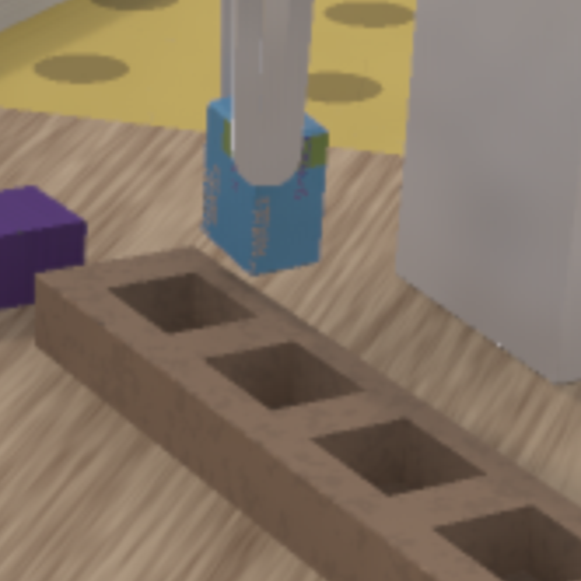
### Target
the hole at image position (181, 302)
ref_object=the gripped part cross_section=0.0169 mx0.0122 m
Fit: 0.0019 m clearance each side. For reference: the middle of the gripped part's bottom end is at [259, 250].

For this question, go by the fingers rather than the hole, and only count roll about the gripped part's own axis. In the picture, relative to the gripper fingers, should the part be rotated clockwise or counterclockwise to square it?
It should be rotated clockwise.
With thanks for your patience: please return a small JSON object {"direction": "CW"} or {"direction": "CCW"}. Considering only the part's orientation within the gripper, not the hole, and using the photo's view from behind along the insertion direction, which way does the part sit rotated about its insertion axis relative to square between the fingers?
{"direction": "CCW"}
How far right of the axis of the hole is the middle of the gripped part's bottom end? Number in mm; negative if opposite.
11.8
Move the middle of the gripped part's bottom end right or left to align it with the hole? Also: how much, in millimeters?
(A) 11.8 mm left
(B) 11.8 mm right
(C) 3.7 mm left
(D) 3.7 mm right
A
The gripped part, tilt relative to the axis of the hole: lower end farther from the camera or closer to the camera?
farther
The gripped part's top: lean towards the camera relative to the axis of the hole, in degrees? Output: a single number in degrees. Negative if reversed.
6
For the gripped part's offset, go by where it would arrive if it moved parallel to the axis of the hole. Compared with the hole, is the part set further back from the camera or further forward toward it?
Further back
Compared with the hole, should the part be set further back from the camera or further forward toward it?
Further forward
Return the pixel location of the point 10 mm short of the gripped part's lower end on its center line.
[263, 192]
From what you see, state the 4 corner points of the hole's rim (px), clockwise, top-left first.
[105, 288], [194, 272], [259, 317], [167, 334]
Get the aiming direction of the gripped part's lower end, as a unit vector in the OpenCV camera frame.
[0.01, 0.79, 0.61]
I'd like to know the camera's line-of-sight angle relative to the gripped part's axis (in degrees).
63 degrees
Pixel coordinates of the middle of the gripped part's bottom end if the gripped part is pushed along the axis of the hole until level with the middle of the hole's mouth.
[258, 272]
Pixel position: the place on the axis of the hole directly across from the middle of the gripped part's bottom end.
[182, 279]
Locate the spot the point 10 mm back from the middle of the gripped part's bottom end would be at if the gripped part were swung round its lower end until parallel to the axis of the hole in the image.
[262, 189]
